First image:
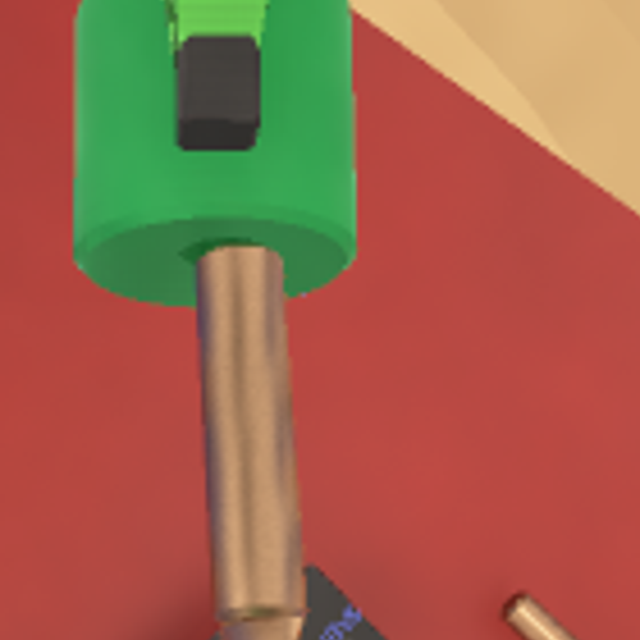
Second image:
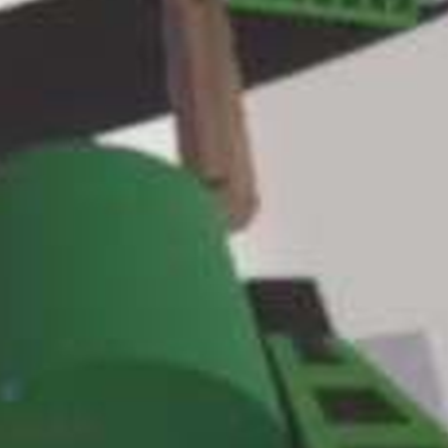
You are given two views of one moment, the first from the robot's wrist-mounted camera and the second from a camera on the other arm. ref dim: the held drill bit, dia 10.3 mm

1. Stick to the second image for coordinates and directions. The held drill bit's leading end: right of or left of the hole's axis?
right
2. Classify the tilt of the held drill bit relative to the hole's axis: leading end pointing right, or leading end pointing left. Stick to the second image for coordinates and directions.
left
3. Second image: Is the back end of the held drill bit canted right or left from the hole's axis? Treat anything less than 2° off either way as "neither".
right
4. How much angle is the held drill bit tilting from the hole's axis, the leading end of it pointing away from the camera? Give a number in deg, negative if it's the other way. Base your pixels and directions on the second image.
0
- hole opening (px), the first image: (224, 253)
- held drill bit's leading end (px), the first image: (237, 257)
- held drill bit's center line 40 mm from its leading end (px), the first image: (258, 589)
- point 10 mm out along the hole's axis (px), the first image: (225, 328)
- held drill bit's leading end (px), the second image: (221, 213)
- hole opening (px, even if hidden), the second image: (115, 246)
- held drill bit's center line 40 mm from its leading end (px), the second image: (198, 39)
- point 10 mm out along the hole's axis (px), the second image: (106, 194)
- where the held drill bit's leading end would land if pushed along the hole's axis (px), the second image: (231, 244)
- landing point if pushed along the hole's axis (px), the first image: (236, 210)
